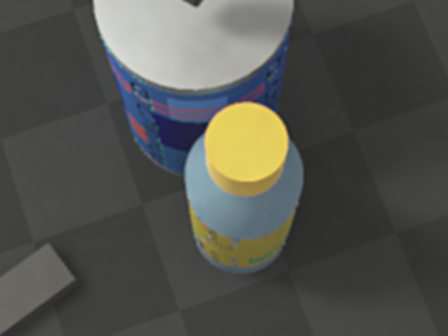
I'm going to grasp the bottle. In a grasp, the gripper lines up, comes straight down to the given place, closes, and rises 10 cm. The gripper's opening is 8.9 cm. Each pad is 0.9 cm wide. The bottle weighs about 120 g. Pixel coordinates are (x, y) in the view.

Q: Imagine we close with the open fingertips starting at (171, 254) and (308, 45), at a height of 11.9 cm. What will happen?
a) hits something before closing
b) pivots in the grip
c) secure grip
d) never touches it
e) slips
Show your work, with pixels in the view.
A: Way in: clear.
The fingers overlap it by 0.4 cm from their tips.
Width at the pads: 2.7 cm
Once gripped, the pads press on it head-on.
Weight: about 120 g
Center of mass: (242, 197), 0.1 cm horizontally from the middle of where it's gripped
The pads can hold that.
Answer: c
